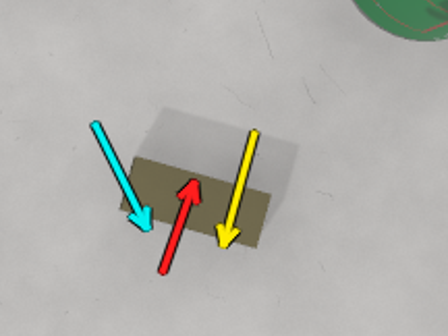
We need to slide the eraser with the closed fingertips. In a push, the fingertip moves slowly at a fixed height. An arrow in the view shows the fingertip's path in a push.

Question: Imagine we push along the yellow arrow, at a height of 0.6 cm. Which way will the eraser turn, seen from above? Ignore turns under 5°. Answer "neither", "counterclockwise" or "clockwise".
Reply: clockwise
